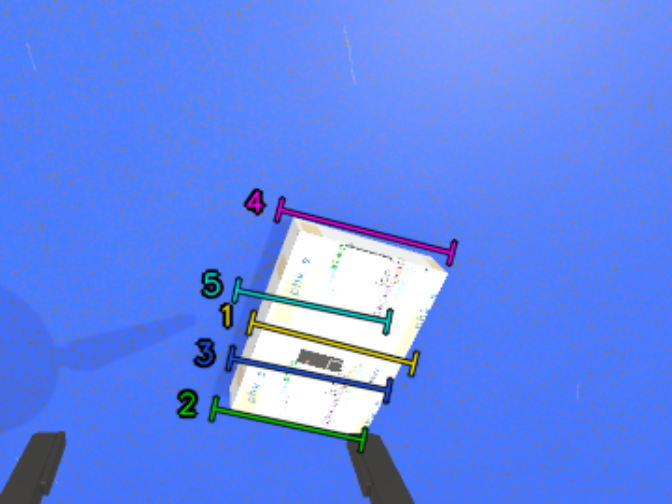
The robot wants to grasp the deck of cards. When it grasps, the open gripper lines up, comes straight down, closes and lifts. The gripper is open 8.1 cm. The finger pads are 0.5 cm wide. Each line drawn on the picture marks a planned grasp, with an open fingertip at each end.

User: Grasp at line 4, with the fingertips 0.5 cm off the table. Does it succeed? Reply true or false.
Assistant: false
